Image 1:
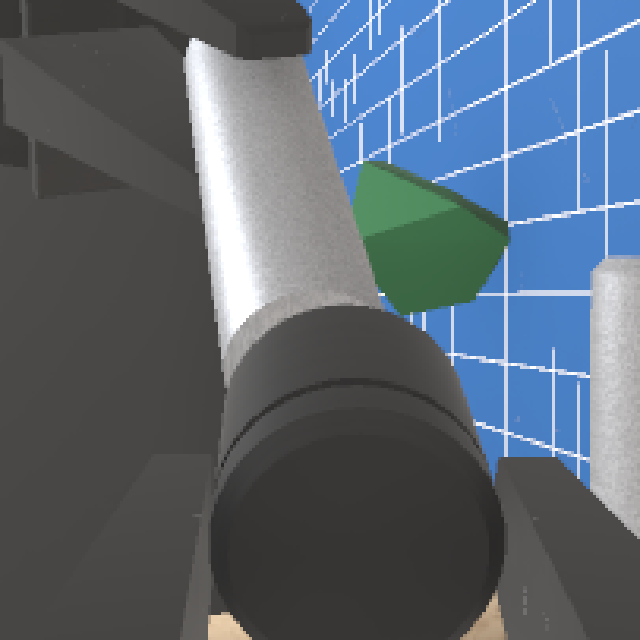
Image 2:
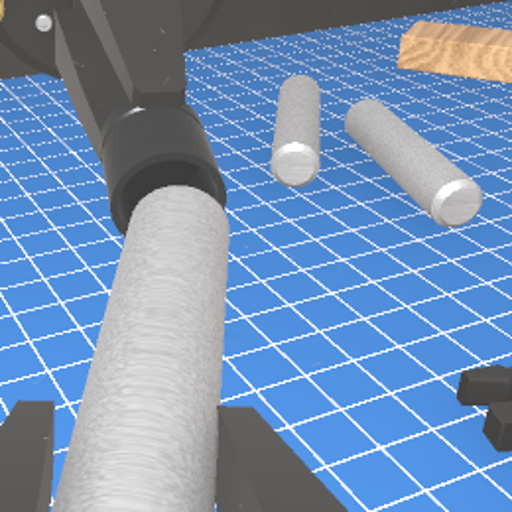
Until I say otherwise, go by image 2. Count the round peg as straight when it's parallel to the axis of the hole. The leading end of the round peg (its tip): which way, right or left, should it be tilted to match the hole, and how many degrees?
Left, 11°
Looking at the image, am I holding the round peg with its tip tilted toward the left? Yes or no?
No
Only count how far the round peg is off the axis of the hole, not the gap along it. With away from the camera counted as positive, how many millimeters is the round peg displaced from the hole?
-2.4 mm
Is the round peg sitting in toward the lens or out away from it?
in
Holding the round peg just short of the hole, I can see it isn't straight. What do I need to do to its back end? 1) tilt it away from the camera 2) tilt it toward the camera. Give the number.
1
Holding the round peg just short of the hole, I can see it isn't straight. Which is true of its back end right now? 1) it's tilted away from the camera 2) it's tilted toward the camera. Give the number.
2
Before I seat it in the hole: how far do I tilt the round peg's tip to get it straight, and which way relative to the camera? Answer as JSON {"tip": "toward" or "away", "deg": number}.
{"tip": "toward", "deg": 11}
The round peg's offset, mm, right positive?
0.9 mm
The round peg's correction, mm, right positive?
-0.9 mm
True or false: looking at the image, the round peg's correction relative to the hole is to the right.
False
